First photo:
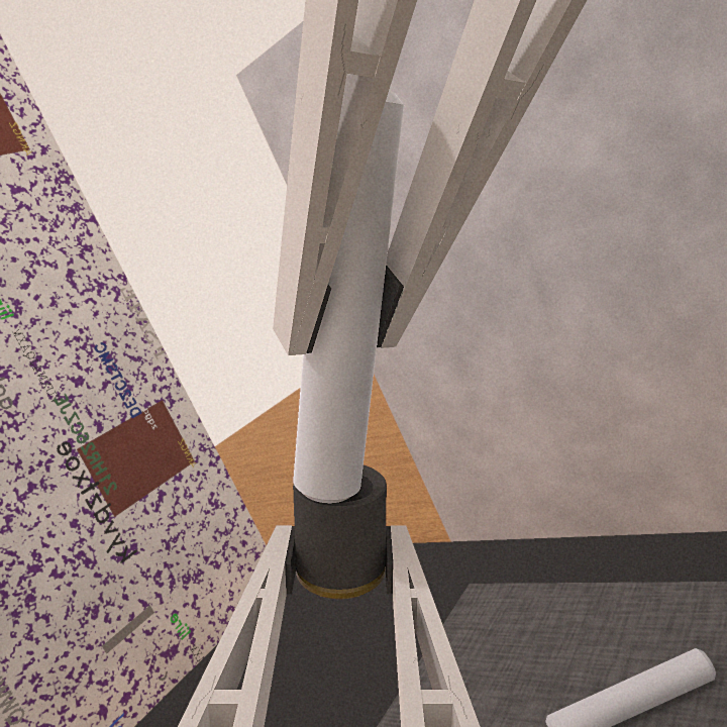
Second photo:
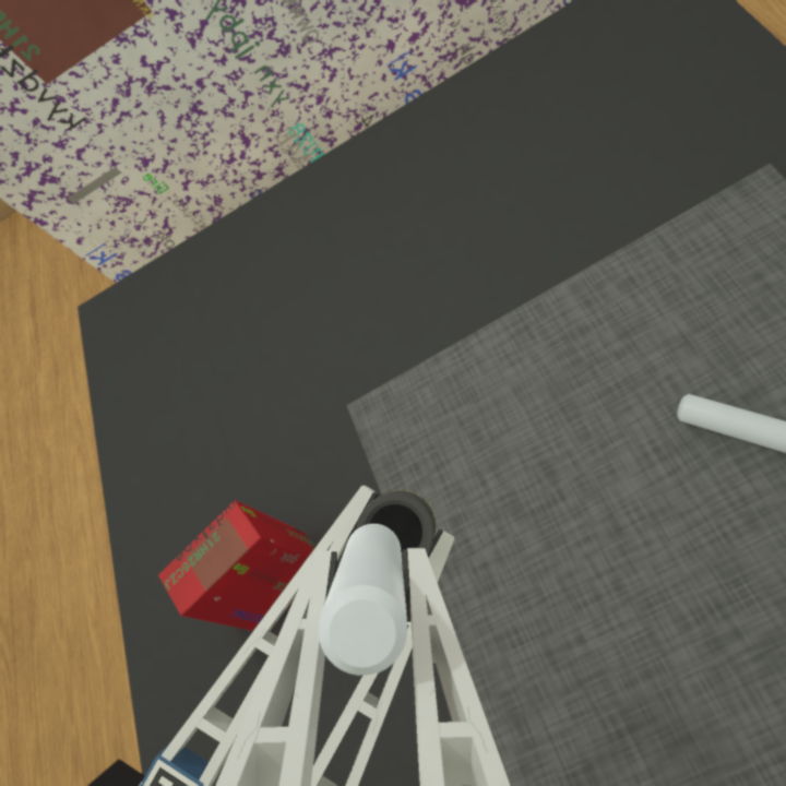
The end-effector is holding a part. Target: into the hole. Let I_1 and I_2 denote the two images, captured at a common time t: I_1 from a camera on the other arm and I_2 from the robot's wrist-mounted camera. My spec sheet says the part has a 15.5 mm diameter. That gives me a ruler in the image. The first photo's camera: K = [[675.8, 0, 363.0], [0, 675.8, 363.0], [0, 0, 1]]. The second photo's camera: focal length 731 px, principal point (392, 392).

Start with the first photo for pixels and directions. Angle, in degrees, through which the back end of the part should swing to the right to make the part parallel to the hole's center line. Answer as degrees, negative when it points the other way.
-6
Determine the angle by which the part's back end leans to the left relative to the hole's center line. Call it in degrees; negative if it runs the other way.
-6
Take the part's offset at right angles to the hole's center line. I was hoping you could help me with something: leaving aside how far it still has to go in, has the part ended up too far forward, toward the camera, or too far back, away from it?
forward
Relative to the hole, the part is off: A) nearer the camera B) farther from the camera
A
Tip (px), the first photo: (326, 490)
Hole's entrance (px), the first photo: (339, 482)
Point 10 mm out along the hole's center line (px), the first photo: (339, 444)
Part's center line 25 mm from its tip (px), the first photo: (336, 388)
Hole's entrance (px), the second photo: (394, 532)
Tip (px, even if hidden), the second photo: (373, 550)
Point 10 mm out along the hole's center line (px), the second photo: (391, 535)
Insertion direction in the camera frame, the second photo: [0.09, 0.10, 0.99]
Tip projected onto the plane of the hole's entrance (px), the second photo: (374, 549)
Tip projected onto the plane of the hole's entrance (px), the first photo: (326, 497)
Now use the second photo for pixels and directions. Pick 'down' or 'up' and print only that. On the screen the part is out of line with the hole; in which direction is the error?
down
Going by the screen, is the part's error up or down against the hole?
The error is down on the screen.
